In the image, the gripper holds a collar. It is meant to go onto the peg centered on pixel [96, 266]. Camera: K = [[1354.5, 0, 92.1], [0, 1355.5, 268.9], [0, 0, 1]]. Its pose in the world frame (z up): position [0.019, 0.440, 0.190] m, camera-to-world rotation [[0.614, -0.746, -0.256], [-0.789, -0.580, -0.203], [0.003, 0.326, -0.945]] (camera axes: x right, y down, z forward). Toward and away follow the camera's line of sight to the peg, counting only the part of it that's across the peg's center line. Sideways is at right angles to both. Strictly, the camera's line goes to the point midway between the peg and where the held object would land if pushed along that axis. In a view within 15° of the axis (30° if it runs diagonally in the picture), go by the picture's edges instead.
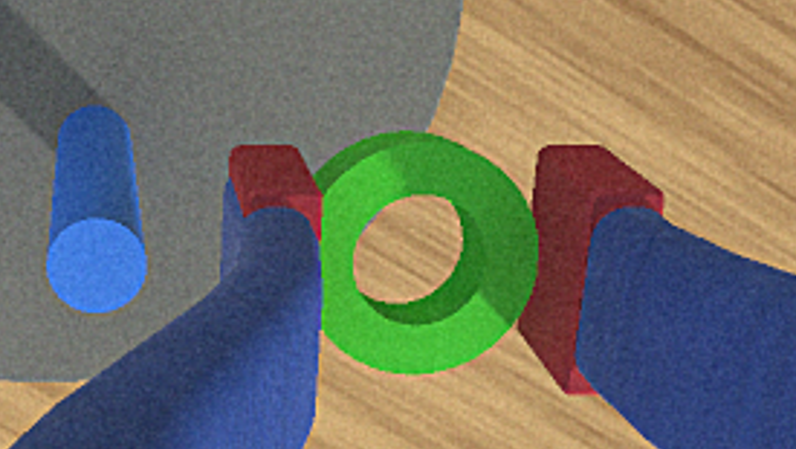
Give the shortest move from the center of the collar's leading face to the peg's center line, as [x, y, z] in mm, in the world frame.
[-21.3, 22.5, 0.0]
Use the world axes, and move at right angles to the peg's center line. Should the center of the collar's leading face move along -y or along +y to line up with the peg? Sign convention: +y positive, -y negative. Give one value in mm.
+22.5
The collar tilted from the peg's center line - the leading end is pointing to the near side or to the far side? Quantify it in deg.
far side, 5 degrees
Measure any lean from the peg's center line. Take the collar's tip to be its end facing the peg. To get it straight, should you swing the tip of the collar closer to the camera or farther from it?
closer
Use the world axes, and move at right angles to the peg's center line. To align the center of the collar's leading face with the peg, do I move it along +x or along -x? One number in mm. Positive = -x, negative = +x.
+21.3
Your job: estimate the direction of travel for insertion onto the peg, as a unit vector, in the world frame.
[0.00, 0.00, -1.00]
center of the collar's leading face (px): (399, 242)
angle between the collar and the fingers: 7 degrees
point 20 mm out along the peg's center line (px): (98, 339)
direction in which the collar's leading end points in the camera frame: [-0.01, -0.24, 0.97]
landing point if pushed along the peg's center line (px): (397, 238)
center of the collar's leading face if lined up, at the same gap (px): (96, 270)
